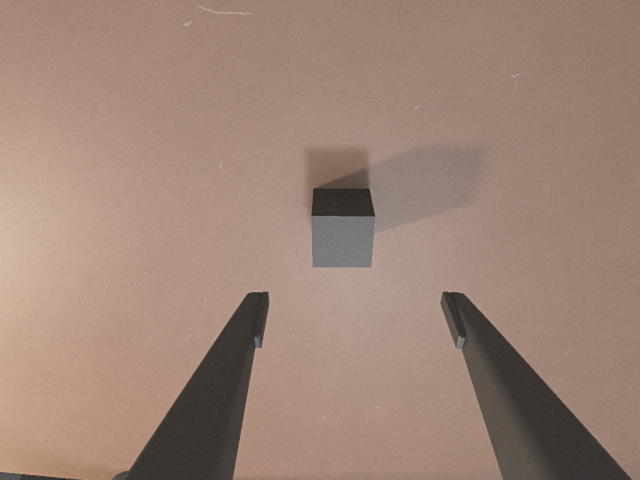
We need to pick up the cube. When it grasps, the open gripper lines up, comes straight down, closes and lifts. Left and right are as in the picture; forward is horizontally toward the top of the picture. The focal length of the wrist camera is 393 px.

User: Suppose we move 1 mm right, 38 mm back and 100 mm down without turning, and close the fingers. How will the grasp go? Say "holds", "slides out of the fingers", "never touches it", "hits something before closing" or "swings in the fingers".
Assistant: holds
